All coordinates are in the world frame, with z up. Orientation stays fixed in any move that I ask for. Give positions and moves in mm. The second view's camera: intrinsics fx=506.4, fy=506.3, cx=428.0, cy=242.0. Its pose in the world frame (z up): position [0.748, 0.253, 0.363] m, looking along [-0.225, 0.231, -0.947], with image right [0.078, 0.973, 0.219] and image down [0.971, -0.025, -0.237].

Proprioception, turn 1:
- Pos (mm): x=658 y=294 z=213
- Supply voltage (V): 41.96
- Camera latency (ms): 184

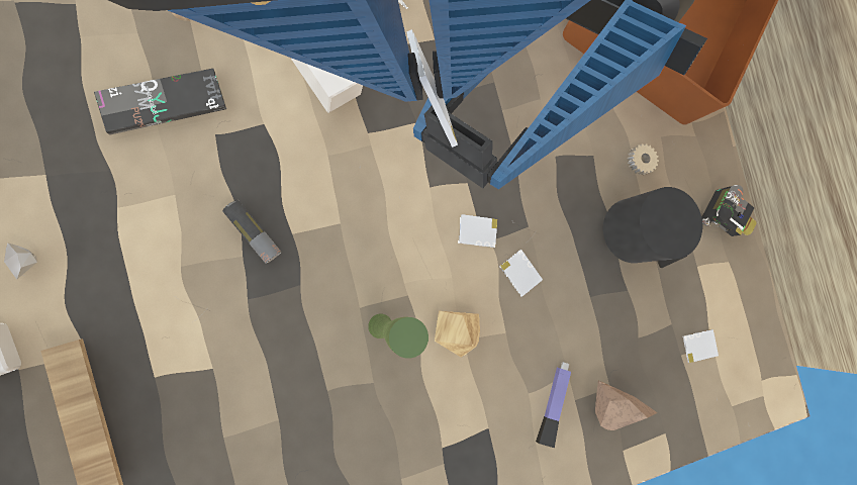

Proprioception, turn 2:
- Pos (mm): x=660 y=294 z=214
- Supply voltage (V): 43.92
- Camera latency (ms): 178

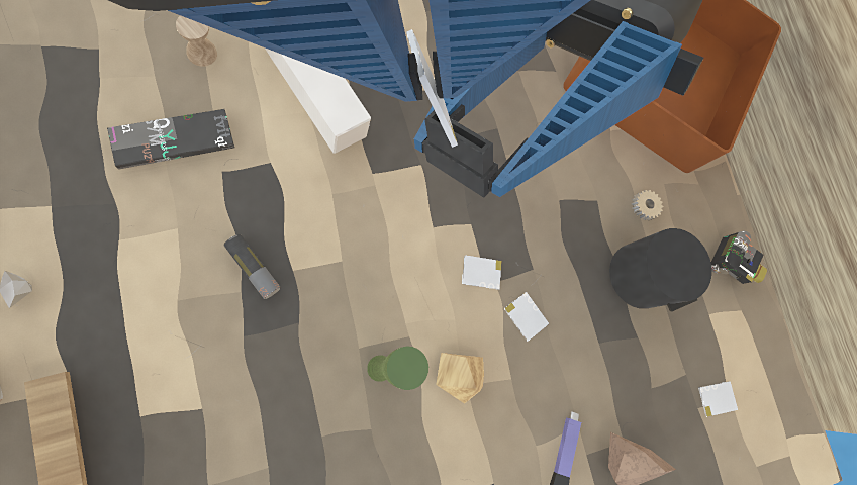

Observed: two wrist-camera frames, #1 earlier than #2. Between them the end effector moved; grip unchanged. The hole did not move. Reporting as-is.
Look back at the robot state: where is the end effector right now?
x=660 y=294 z=214
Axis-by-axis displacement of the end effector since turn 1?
x=2 y=0 z=1
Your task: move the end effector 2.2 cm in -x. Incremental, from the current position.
x=-22 y=0 z=0
